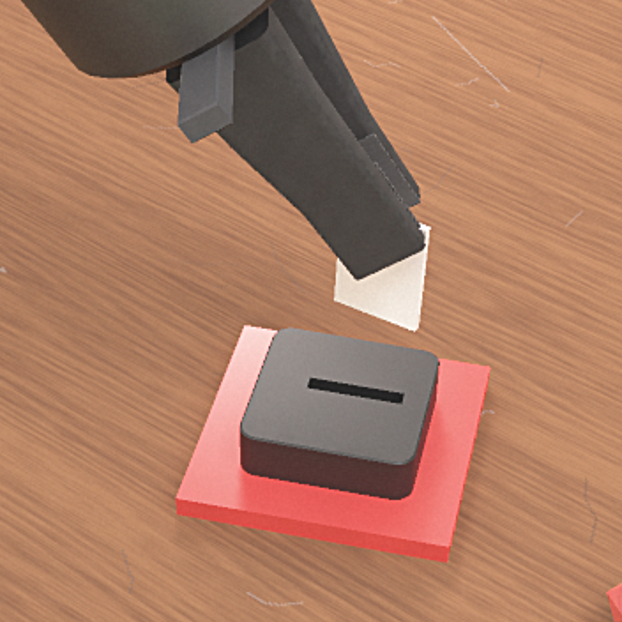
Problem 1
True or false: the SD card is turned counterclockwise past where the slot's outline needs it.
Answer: False

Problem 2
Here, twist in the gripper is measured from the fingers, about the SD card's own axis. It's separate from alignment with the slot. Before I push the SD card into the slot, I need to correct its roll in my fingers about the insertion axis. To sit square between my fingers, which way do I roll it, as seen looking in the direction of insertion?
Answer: Counterclockwise

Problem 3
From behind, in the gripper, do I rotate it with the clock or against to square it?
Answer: against

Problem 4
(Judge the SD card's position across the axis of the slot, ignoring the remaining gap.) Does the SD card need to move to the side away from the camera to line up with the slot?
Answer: No

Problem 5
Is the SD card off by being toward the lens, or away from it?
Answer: Away from the lens, 4.3 mm.

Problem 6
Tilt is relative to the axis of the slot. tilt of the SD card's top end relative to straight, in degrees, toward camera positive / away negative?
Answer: -3°

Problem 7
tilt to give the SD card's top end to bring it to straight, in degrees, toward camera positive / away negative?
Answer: +3°

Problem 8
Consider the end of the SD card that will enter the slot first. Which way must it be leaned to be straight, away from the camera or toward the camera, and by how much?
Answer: Away from the camera, 3°

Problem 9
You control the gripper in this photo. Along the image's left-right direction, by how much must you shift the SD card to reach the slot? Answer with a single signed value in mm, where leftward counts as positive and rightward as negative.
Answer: +4.4 mm
